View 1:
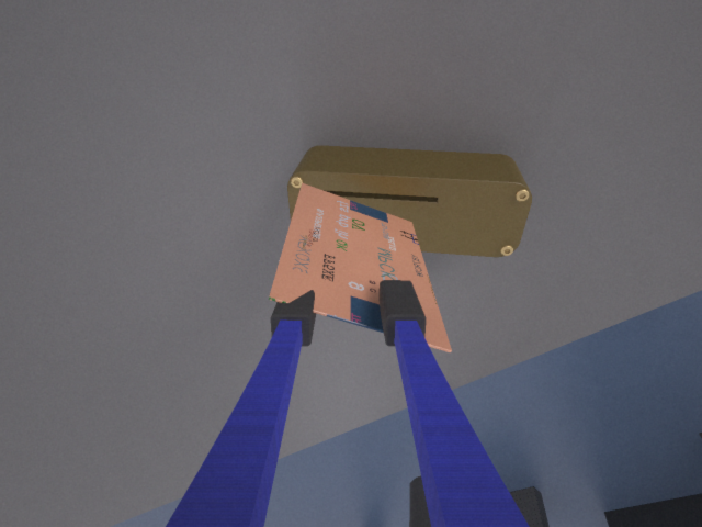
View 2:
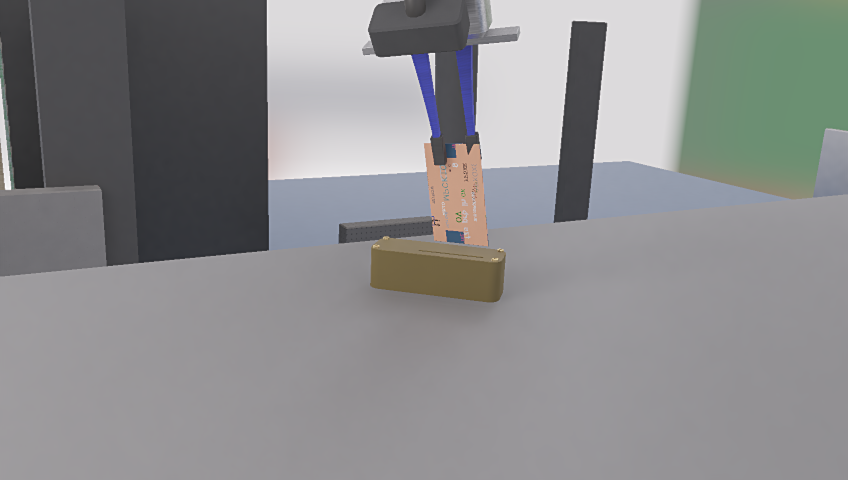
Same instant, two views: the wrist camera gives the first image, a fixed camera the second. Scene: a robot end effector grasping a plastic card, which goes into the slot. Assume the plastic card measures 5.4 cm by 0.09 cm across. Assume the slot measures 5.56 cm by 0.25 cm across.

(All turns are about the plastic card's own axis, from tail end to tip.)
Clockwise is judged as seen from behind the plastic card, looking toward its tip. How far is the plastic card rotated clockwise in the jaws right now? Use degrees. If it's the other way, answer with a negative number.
+20.5

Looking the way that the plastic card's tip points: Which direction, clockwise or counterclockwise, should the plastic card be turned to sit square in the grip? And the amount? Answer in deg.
20.5 degrees counterclockwise

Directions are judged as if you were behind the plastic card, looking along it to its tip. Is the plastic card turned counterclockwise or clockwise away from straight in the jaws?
clockwise
